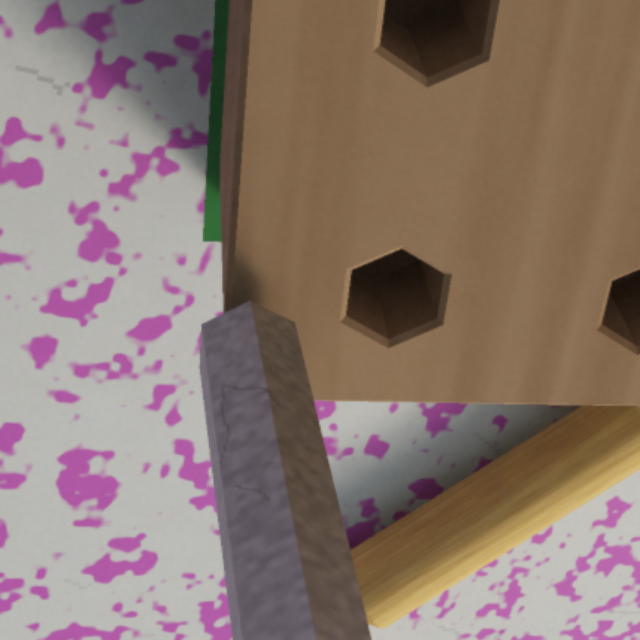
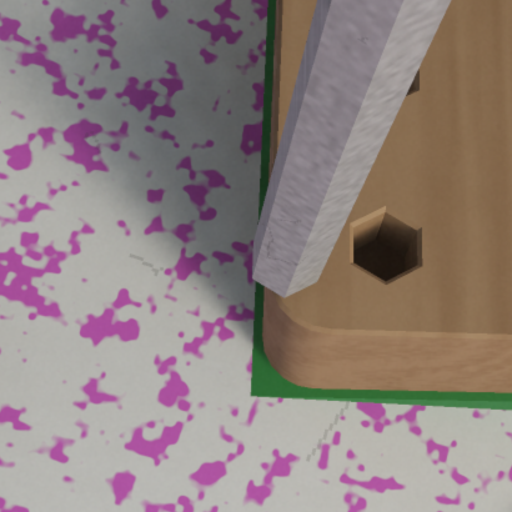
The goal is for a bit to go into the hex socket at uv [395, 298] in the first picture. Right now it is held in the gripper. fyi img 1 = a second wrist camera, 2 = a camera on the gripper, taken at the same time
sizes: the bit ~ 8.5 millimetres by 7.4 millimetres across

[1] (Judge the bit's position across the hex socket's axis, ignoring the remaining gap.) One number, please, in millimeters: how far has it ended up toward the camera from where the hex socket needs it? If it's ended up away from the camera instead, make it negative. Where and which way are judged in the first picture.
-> -0.9 mm
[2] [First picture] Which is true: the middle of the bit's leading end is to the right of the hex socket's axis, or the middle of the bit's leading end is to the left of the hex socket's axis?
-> left
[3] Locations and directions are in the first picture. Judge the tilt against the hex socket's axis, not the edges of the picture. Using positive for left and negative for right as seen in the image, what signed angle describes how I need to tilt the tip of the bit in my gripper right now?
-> -4.1°
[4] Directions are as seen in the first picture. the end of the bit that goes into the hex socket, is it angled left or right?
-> left
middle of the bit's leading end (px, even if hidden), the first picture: (246, 341)
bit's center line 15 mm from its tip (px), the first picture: (268, 463)
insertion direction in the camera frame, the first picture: [-0.17, -0.53, 0.83]
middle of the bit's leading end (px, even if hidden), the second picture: (284, 263)
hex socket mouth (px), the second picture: (386, 244)
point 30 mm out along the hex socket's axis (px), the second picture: (429, 132)
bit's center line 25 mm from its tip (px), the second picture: (316, 176)
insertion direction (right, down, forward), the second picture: [-0.16, 0.35, 0.92]
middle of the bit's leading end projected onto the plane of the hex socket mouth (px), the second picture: (284, 268)
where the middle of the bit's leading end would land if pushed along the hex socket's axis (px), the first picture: (245, 329)
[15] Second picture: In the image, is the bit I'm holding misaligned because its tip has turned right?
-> No
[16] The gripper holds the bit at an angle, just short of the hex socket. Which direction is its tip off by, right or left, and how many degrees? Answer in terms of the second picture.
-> Left, 4.1 degrees
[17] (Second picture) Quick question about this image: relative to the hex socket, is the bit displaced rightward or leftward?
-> It's displaced leftward.
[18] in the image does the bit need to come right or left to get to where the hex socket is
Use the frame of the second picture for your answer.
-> right
